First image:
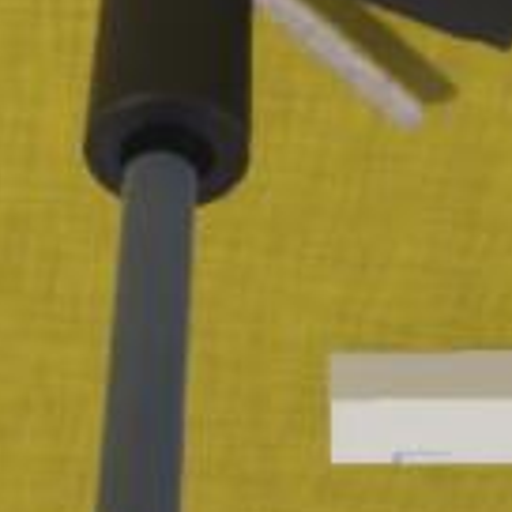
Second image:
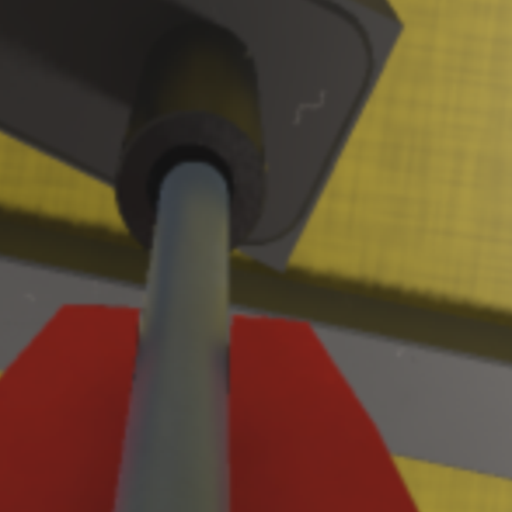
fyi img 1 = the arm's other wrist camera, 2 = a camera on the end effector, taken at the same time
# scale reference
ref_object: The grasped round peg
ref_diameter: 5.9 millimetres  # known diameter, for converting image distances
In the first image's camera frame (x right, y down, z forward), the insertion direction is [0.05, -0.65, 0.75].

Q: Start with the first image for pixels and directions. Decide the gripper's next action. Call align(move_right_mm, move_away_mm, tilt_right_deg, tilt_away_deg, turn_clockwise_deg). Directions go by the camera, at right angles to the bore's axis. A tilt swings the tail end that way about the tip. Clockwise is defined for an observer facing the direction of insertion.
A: align(0.4, 0.0, 0, 0, 0)
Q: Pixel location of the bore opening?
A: (166, 156)
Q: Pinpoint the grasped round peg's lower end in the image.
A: (160, 178)
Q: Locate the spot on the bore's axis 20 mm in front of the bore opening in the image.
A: (153, 354)
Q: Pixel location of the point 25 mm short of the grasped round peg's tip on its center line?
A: (142, 439)
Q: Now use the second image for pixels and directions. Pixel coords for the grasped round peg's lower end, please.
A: (194, 195)
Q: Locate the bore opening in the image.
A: (190, 187)
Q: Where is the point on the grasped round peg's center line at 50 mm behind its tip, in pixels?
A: (177, 428)
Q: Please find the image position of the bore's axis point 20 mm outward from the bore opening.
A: (184, 255)
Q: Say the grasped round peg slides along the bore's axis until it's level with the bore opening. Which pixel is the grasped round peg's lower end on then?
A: (194, 187)
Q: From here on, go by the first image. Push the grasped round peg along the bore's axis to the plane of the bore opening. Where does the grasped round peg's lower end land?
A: (162, 156)
